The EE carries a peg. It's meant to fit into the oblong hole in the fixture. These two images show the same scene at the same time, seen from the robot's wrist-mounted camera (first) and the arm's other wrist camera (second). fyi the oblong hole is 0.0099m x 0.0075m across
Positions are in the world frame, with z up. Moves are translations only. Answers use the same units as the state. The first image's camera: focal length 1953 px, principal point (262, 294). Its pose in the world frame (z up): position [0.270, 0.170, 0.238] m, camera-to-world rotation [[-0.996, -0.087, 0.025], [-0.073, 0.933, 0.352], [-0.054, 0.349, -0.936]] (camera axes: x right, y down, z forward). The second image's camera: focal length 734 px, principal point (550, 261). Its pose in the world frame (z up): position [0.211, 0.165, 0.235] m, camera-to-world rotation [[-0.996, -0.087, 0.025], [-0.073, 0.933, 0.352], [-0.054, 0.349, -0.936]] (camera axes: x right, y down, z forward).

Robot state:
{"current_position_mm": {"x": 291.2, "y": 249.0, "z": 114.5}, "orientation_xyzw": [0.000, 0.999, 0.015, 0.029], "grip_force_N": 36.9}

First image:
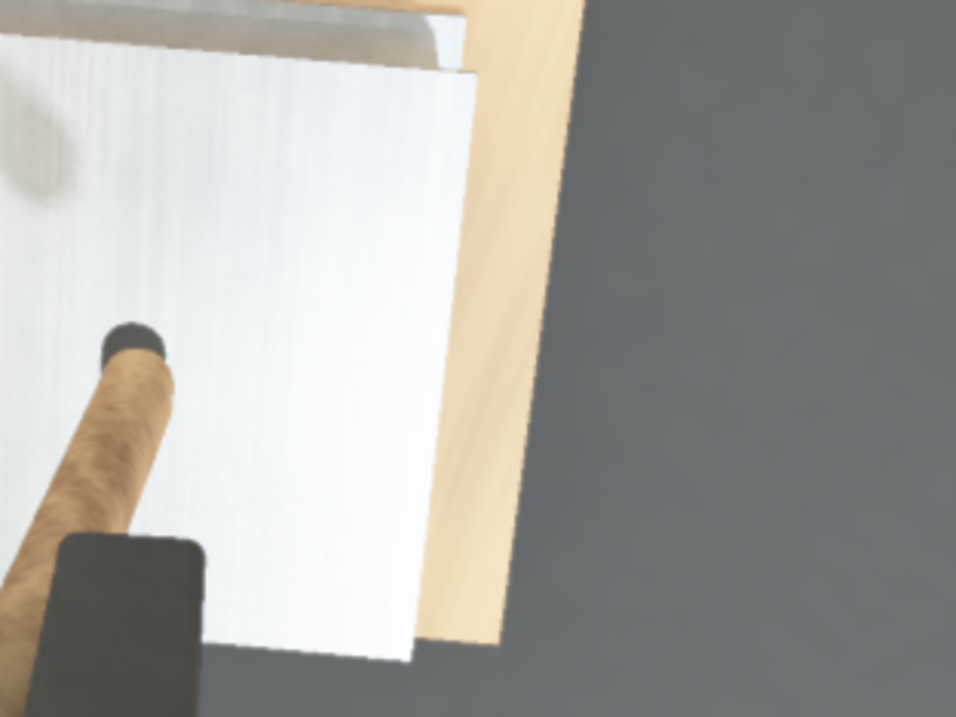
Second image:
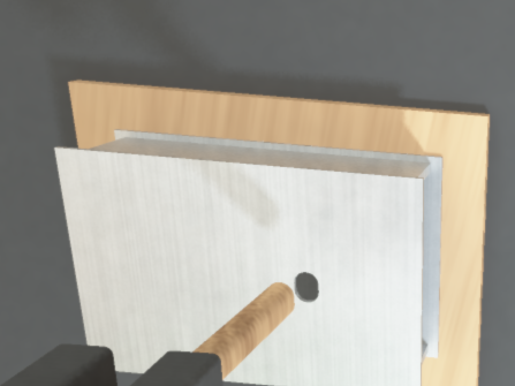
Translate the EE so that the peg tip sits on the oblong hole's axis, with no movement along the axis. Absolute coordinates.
{"x": 294.3, "y": 256.7, "z": 114.5}
